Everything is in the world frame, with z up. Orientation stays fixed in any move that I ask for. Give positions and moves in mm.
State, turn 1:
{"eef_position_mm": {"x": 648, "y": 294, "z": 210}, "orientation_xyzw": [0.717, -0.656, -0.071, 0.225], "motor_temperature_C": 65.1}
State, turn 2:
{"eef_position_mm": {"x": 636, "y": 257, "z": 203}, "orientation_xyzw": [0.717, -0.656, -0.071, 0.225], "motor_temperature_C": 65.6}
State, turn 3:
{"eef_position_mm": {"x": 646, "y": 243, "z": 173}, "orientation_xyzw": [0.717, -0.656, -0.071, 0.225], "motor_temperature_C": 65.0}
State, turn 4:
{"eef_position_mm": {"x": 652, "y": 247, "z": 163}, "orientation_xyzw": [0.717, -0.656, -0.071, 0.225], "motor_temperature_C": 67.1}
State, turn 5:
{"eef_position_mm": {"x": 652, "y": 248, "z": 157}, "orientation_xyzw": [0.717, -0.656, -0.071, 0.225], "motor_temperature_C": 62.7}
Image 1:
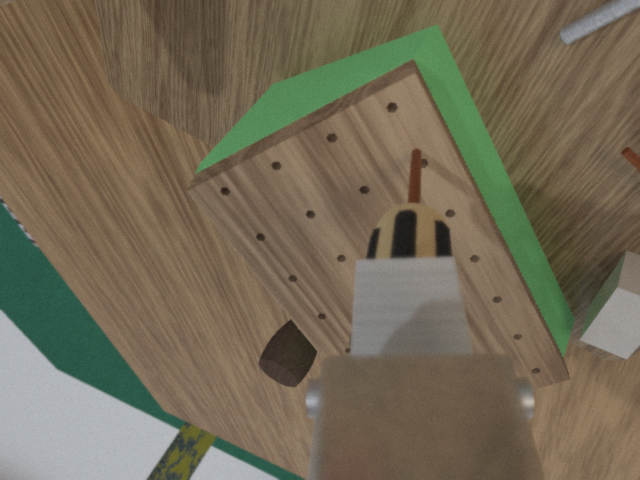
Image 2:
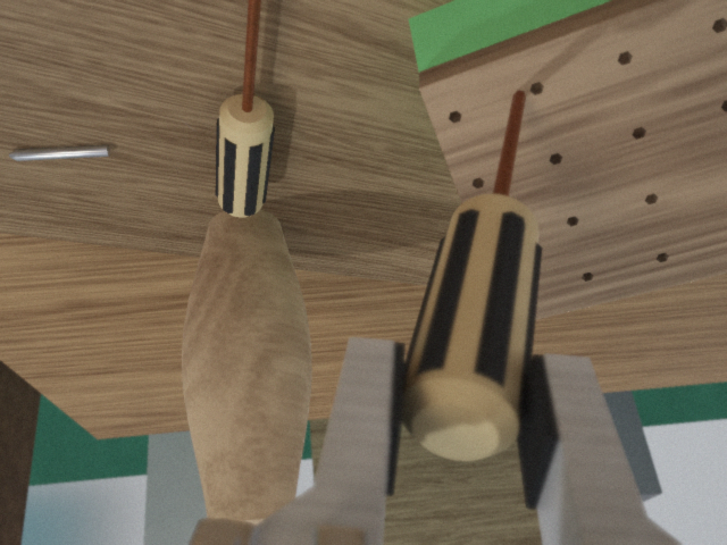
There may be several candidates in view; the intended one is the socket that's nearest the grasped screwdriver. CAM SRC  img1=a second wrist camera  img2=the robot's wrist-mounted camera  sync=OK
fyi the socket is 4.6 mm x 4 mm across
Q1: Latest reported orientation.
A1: [0.717, -0.656, -0.071, 0.225]

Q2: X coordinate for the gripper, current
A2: 652 mm
